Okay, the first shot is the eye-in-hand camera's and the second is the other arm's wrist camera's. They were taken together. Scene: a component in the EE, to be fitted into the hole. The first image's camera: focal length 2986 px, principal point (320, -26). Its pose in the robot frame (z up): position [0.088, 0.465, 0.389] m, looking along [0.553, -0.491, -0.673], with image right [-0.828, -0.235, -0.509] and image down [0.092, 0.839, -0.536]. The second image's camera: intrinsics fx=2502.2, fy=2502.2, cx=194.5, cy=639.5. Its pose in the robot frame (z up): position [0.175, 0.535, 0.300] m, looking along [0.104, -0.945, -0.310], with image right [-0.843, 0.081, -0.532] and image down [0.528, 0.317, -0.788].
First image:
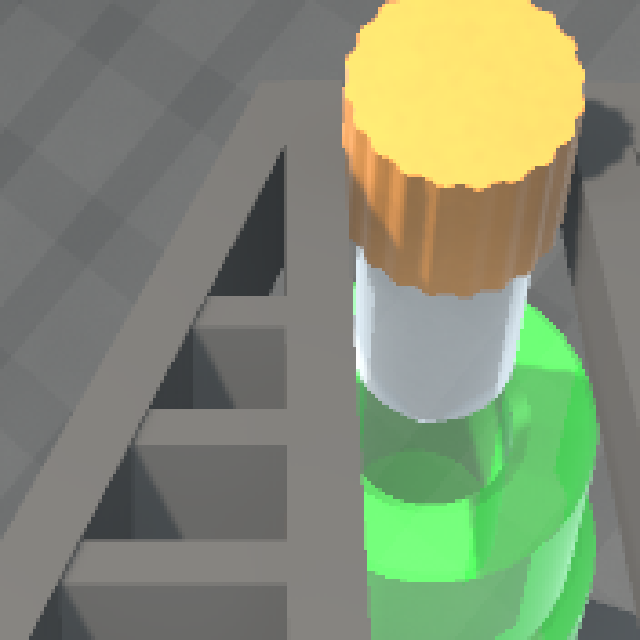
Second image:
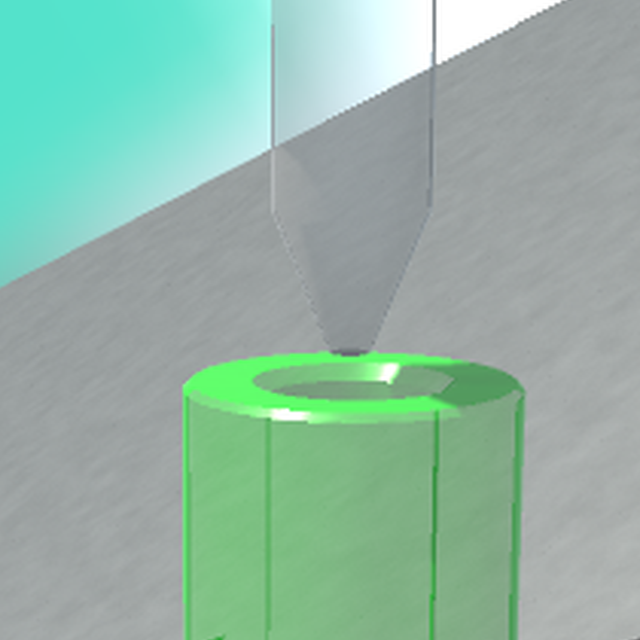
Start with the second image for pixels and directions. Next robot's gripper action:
It's lined up and straight, so slide it straight in.
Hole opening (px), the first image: (429, 419)
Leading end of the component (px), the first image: (427, 405)
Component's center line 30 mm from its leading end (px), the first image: (459, 135)
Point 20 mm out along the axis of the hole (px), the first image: (449, 252)
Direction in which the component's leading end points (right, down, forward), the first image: [-0.02, 0.53, 0.85]
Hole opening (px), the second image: (353, 380)
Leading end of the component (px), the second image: (349, 352)
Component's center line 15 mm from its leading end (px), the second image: (353, 64)
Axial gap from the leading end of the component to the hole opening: 1.5 mm
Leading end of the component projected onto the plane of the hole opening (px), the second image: (349, 380)
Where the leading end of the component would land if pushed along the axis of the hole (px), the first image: (425, 416)
